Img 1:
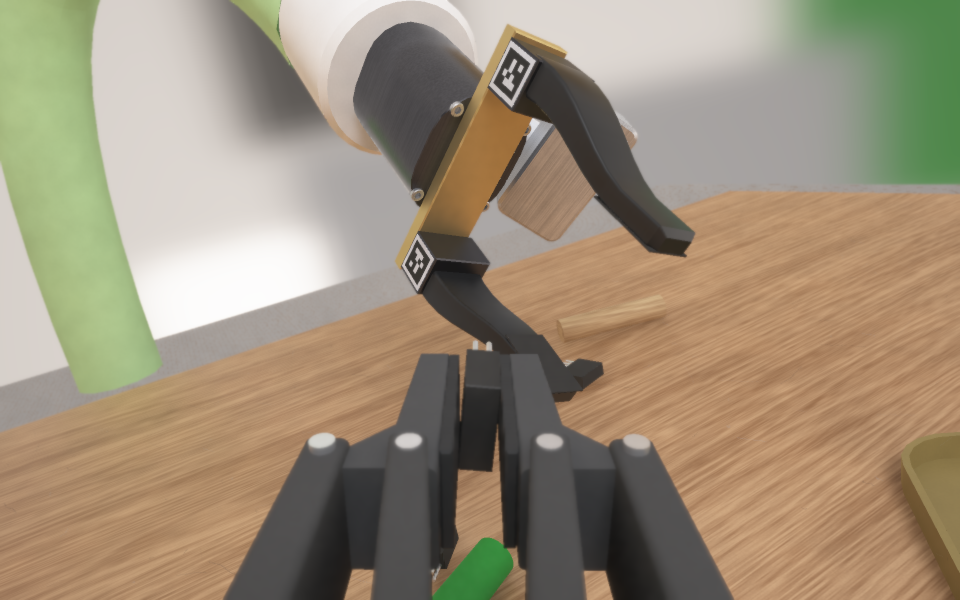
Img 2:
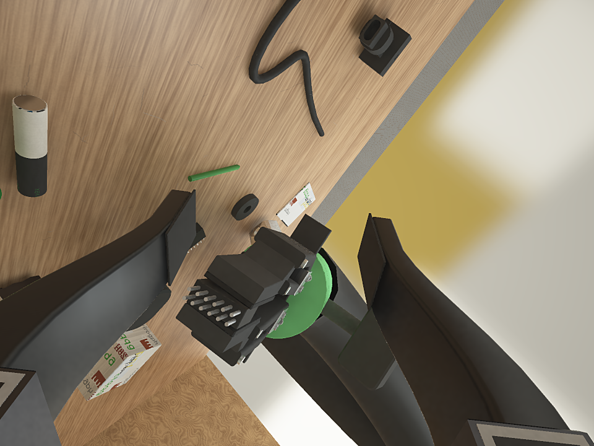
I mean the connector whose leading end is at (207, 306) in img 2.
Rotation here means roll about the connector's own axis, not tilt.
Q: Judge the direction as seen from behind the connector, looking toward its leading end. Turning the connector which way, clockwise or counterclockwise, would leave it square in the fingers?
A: counterclockwise

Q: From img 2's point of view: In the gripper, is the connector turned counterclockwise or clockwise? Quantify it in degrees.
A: counterclockwise, 5 degrees

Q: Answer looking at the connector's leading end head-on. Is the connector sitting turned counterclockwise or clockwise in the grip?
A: counterclockwise

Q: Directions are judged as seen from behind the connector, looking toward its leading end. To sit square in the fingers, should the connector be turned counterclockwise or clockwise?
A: counterclockwise
